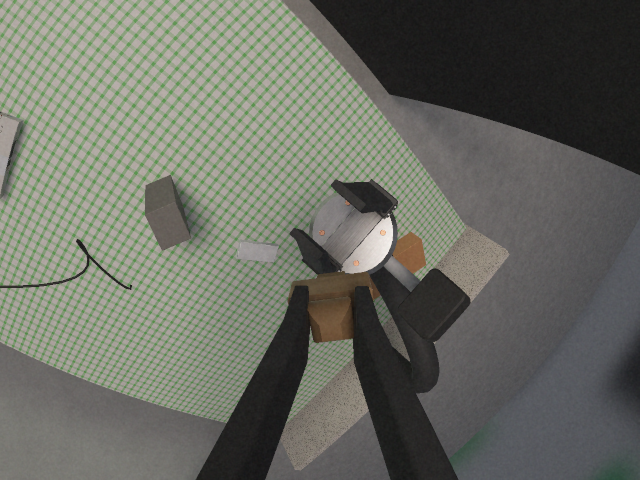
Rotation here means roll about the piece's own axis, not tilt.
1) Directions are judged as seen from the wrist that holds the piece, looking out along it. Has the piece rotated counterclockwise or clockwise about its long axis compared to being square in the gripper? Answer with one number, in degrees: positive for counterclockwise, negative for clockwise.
9
